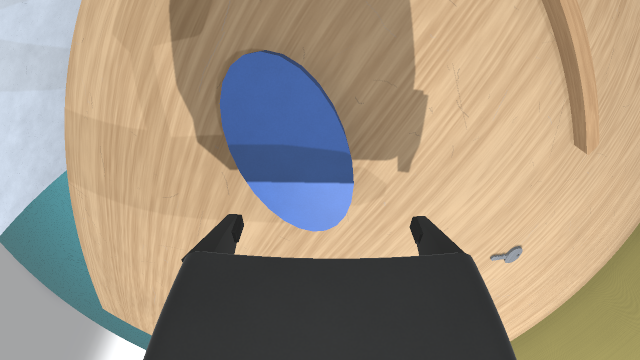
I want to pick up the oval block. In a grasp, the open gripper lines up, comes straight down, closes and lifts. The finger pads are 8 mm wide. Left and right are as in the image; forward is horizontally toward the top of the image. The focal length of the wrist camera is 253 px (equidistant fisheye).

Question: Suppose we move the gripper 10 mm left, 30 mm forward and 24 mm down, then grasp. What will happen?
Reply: It's held firmly, and lifts cleanly.

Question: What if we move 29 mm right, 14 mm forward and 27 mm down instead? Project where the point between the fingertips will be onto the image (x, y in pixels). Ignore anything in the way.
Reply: (375, 173)

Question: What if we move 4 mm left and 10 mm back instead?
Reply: (320, 235)

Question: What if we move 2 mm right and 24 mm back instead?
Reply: (331, 251)

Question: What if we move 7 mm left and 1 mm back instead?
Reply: (314, 223)

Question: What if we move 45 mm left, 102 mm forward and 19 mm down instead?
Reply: (232, 20)

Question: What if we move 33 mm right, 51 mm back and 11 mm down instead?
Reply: (373, 264)
